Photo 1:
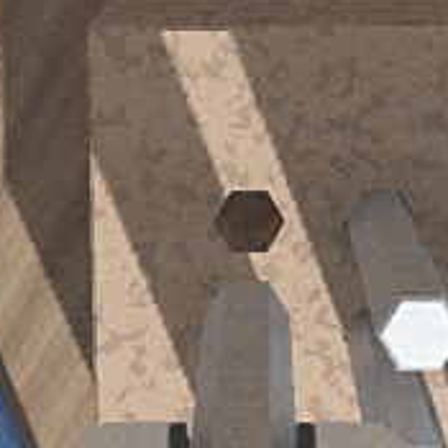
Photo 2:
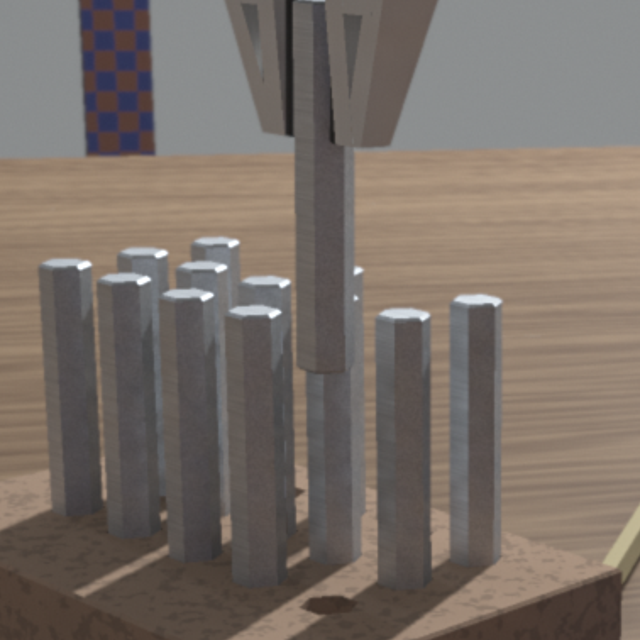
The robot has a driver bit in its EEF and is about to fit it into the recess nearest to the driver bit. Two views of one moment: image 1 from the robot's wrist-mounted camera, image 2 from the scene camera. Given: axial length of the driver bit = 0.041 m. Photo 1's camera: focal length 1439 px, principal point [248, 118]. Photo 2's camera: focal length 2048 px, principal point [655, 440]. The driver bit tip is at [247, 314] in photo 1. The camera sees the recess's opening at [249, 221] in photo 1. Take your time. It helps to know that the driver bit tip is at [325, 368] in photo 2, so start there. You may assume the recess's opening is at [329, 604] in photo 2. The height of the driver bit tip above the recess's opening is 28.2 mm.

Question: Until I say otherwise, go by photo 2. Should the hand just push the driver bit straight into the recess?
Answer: Yes. It's lined up and straight, so slide it straight in.
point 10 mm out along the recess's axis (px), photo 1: [249, 249]
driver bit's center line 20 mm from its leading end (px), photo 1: [244, 416]
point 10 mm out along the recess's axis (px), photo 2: [327, 522]
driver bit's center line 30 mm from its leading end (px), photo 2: [324, 98]
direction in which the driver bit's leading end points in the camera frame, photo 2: [-0.04, 0.96, 0.28]
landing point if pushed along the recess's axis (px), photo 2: [330, 605]
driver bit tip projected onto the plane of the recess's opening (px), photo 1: [247, 221]
